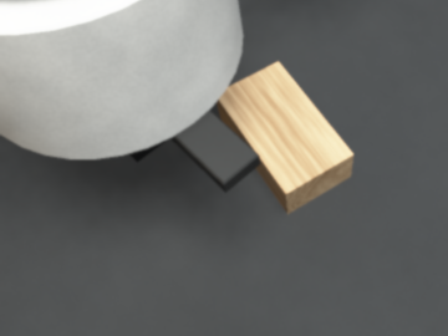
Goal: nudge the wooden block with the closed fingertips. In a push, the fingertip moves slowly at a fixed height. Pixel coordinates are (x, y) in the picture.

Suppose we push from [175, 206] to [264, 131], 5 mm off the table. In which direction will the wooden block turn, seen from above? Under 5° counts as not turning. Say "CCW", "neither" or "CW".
CW
